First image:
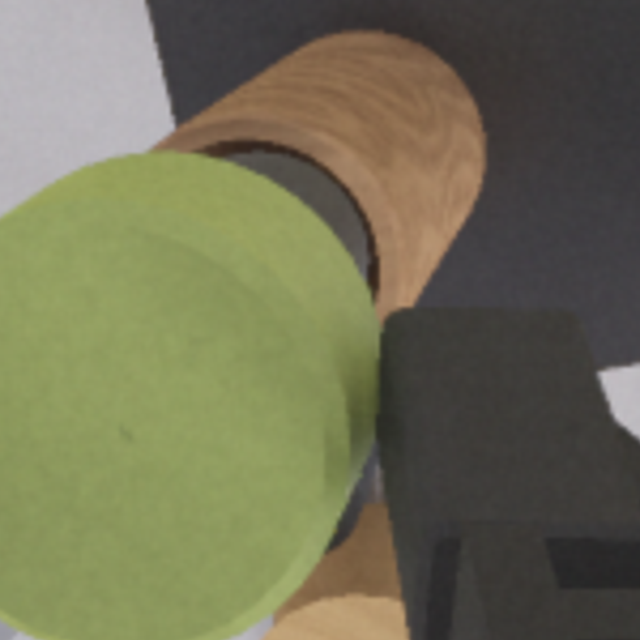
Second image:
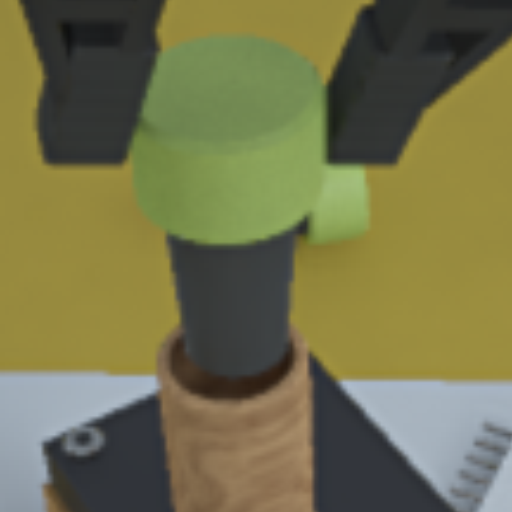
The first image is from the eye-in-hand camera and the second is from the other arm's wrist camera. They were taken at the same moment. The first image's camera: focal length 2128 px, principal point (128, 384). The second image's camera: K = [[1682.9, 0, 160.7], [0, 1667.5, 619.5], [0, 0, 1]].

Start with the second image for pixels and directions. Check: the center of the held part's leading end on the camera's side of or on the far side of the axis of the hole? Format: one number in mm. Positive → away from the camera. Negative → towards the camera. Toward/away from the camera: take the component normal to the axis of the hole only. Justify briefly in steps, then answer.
The second image: tip at (236, 341), hole at (231, 356)
The first image: tip at (261, 258), hole at (249, 269)
Let g be the gap along the axis, d the offset away from the second image's camera, and s the offset to the right in the second image
s ≈ 0.8 mm
In the second image it looks 1.9 mm out along the axis: 0.73 g + 0.69 d = 1.9
In the first image it looks -1.0 mm out along the axis: 0.31 g - 0.83 d - 0.47 s = -1.0
Solving: g = 1.4 mm, d = 1.3 mm
Answer: +1.3

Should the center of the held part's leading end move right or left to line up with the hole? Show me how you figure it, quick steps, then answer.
Tip at (236, 341), hole at (231, 356)
Gap along the axis ≈ 1.4 mm
Pushed straight in, it lands at (236, 348)
Its miss has a component of 6.1 px right
Scale that way ≈ 7.48 px/mm
Offset = 6.1 / 7.48 = 0.8 mm
Answer: Left

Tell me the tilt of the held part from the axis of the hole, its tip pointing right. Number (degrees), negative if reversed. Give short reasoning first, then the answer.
Tip at (236, 341)
30 mm back along its center line: (227, 155)
If it were straight, that would be at (221, 157)
The difference has a component of 6.1 px right
At about 8.39 px/mm, that's 6.1 / 8.39 = 0.7 mm
Its back end leans asin(0.7 / 30) = 1° that way, so its tip points left
Answer: -1

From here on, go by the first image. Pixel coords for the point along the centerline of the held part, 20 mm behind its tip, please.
(194, 336)

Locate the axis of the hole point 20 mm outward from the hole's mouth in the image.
(173, 347)

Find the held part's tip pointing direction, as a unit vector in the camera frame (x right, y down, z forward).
[0.25, -0.27, 0.93]

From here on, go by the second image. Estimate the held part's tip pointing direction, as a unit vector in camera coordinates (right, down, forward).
[0.07, 0.61, 0.79]

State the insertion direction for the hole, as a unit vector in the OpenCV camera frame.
[0.09, 0.61, 0.79]

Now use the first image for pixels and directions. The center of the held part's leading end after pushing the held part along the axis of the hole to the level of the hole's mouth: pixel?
(266, 253)

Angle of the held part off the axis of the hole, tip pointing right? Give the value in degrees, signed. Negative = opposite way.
-1
